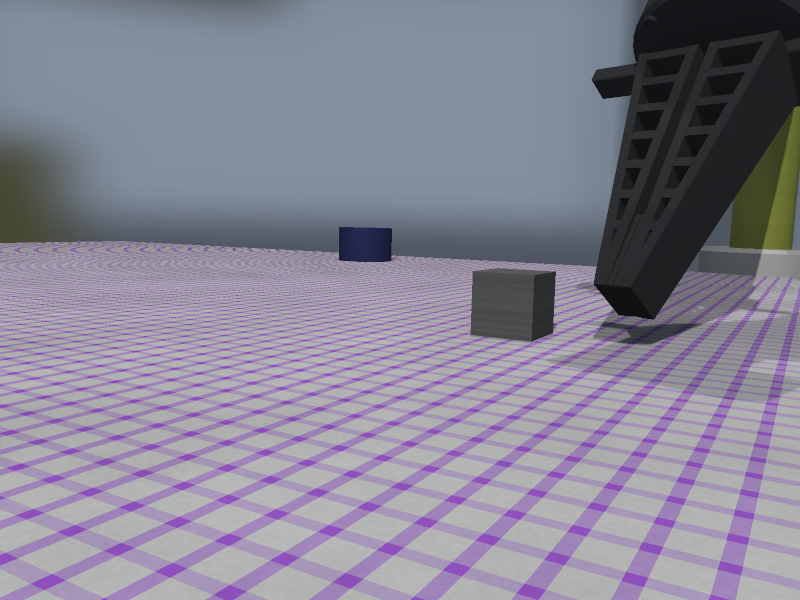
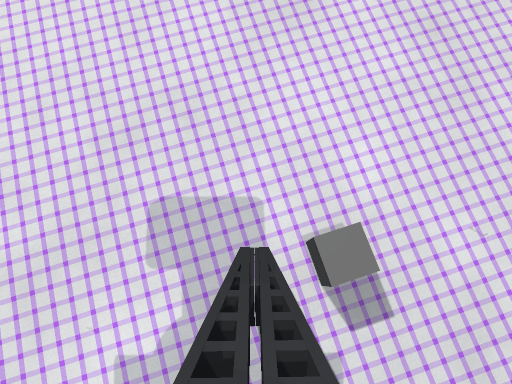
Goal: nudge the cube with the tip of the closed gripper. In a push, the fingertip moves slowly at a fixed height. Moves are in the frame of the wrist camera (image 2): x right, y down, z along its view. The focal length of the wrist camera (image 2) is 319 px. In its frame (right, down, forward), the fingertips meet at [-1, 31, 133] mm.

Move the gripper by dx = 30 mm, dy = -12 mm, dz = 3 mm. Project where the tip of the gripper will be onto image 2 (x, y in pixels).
[323, 236]

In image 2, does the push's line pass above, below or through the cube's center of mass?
Above it

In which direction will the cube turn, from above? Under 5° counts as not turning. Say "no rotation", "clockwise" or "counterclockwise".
clockwise

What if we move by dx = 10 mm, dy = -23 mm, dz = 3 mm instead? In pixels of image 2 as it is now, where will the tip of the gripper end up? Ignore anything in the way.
[277, 211]

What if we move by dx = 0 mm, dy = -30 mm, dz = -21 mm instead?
[254, 193]

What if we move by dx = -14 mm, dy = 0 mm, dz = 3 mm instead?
[221, 264]
